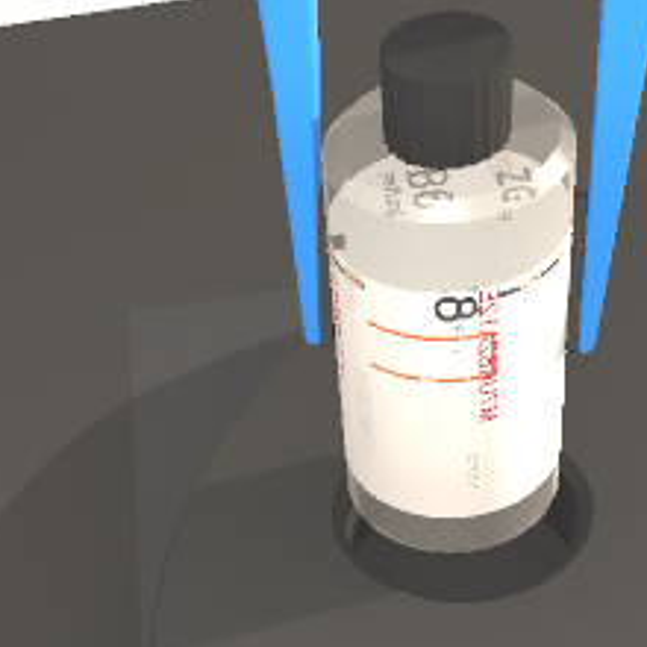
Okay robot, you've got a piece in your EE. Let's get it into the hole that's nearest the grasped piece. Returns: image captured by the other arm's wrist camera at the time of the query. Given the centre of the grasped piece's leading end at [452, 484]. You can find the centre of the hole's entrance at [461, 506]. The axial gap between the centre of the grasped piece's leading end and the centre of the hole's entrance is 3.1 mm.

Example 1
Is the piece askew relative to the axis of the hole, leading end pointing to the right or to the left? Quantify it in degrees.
0°
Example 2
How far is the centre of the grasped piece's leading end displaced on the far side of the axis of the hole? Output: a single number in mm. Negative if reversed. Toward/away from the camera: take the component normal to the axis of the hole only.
1.9
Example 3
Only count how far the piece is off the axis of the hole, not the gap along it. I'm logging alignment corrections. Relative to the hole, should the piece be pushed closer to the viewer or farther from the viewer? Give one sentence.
It should be pushed closer to the viewer.
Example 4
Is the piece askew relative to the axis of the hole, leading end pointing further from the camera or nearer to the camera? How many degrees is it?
Further, 1°
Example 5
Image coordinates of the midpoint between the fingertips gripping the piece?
[448, 343]
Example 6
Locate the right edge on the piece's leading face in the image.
[544, 482]
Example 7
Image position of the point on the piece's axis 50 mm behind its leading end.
[448, 221]
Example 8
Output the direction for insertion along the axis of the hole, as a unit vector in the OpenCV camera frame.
[0.11, 0.64, 0.76]
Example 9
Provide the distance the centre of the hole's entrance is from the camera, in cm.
26.3 cm
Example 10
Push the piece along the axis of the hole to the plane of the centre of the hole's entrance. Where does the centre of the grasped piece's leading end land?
[452, 498]
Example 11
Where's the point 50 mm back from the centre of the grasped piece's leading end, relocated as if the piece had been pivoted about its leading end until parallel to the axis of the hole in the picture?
[451, 219]
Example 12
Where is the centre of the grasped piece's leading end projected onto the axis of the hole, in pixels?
[461, 492]
